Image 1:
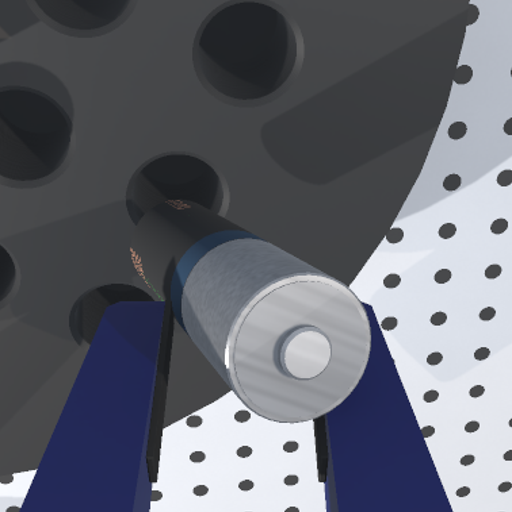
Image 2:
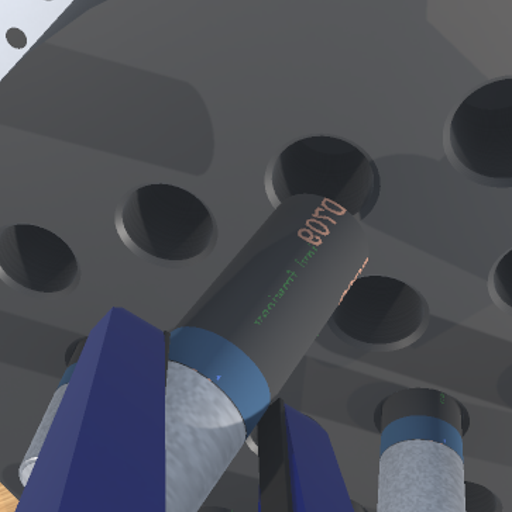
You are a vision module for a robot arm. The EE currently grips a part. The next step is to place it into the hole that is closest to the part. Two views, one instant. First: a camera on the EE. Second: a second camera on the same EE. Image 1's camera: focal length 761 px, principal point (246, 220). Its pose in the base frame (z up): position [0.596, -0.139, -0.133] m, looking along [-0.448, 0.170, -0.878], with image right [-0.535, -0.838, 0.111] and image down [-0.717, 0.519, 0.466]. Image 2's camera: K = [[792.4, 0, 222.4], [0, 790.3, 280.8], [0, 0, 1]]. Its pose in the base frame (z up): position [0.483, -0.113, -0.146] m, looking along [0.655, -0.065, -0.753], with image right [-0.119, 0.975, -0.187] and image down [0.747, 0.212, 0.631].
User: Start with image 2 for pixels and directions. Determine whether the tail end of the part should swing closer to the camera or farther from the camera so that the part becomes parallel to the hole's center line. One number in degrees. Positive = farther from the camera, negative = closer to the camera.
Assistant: -7
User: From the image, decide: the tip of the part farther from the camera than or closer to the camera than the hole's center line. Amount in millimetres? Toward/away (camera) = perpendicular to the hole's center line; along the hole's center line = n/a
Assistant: Closer, 0.6 mm
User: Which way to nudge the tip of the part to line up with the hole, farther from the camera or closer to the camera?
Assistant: Farther
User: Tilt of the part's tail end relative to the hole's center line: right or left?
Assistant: Left
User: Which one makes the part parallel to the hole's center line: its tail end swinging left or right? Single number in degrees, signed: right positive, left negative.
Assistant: 20
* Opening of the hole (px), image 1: (178, 199)
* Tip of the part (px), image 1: (177, 245)
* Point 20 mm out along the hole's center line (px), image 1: (182, 260)
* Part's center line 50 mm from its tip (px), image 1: (302, 350)
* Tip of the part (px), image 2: (321, 235)
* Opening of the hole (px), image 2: (321, 184)
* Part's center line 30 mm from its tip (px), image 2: (204, 389)
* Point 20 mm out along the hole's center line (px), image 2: (307, 266)
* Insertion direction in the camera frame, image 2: [0.19, -0.63, 0.75]
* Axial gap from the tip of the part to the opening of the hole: 13.6 mm
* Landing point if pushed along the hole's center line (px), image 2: (330, 182)
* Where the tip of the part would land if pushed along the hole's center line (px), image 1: (174, 205)
